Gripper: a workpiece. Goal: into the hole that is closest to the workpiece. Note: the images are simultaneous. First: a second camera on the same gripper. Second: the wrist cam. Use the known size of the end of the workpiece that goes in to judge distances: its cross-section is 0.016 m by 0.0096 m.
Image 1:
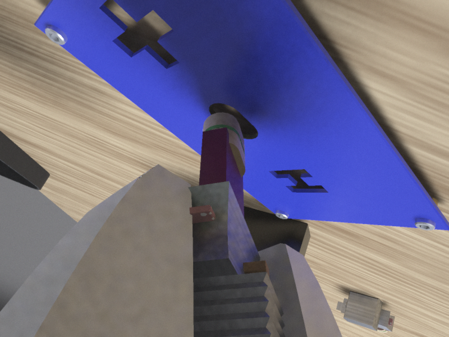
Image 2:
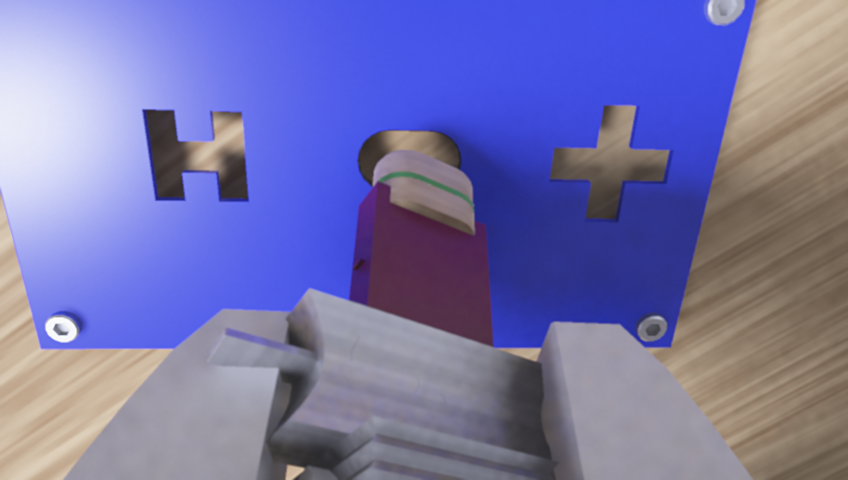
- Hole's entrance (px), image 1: (233, 122)
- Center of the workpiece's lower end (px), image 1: (224, 133)
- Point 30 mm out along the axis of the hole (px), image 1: (191, 217)
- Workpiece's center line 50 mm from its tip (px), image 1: (221, 326)
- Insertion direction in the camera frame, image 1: [0.37, -0.85, 0.37]
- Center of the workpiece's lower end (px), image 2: (423, 179)
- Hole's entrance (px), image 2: (409, 161)
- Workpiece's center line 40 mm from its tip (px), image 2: (419, 426)
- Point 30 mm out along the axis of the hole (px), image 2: (420, 238)
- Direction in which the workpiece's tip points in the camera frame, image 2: [0.01, -0.77, 0.64]
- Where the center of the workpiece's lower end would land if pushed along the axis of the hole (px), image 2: (421, 168)
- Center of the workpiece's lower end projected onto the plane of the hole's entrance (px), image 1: (231, 117)
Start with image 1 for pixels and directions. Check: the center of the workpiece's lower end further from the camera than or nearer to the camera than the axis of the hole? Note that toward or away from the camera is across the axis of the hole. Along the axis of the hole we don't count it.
Nearer
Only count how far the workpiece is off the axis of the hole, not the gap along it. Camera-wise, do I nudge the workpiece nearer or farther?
farther
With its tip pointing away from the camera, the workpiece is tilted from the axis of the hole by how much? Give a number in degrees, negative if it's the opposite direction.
20
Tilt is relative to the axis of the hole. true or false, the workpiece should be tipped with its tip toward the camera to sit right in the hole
true
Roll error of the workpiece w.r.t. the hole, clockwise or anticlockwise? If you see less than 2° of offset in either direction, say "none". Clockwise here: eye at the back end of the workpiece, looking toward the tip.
Clockwise
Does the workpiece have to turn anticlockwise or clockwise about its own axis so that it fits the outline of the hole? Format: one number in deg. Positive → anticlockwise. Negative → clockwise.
27
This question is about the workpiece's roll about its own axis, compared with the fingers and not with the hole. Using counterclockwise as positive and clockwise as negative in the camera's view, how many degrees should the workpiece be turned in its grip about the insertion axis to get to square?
+27°
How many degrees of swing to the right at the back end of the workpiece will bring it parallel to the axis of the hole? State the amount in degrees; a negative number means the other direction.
-17
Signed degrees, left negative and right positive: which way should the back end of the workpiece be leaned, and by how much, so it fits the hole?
-17°
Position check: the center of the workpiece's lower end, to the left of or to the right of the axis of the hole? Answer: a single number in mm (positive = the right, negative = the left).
-1.1
